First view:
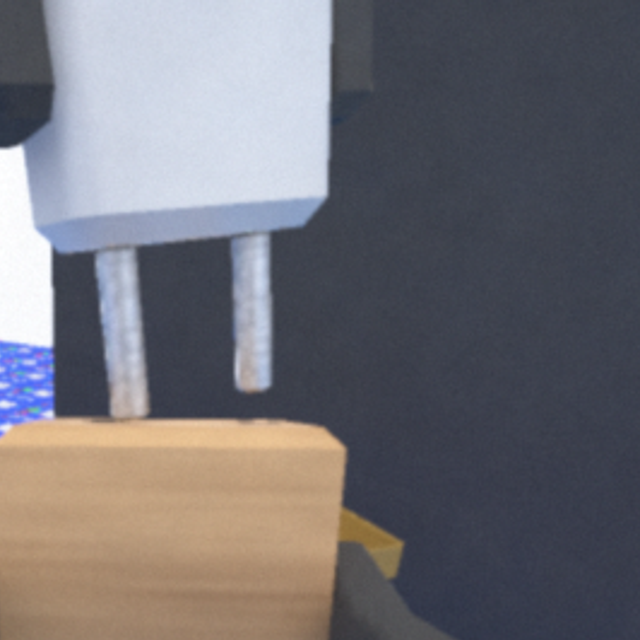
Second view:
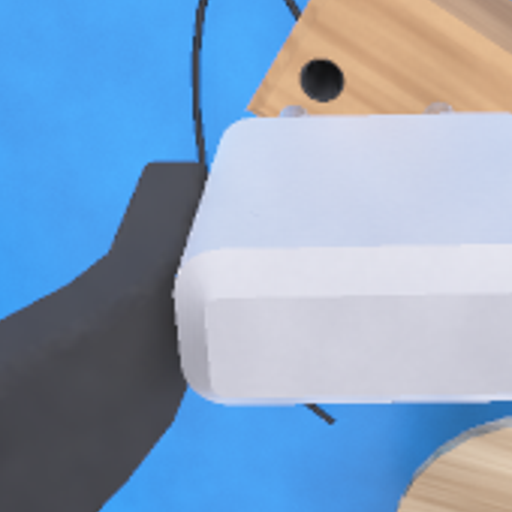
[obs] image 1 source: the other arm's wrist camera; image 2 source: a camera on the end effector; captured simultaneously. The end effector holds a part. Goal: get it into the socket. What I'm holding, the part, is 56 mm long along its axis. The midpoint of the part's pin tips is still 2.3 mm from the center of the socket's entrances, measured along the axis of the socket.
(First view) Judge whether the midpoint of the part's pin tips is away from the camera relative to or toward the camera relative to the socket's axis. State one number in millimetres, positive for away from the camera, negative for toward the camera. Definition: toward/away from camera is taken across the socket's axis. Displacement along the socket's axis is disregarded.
0.3
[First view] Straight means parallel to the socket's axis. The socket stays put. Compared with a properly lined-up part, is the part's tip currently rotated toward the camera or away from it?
The tip is rotated 10° away from the camera.
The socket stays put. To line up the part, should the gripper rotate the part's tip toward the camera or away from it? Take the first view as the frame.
Rotate the tip 10° toward the camera.
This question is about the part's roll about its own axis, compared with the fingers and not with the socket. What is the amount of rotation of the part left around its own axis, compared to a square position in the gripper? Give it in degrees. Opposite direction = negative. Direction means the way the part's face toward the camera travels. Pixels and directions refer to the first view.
0
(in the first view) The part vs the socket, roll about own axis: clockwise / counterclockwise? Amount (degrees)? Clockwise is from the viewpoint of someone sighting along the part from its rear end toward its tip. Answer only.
32 deg counterclockwise
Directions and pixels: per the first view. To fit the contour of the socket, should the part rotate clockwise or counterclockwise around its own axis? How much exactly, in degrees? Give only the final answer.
32 deg clockwise
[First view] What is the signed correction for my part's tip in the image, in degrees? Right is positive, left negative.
-6°
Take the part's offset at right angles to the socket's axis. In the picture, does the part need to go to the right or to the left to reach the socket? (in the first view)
It needs to go to the left.
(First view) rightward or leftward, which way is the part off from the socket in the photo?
rightward
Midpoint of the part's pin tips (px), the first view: (195, 402)
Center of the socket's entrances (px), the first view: (178, 422)
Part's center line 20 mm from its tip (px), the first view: (185, 223)
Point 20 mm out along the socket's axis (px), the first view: (184, 248)
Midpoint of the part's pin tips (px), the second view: (366, 118)
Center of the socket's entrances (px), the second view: (381, 118)
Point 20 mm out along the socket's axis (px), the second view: (360, 185)
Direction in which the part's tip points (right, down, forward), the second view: [0.01, -0.43, 0.90]
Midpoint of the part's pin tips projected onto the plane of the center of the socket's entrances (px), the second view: (368, 111)
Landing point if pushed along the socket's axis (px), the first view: (194, 422)
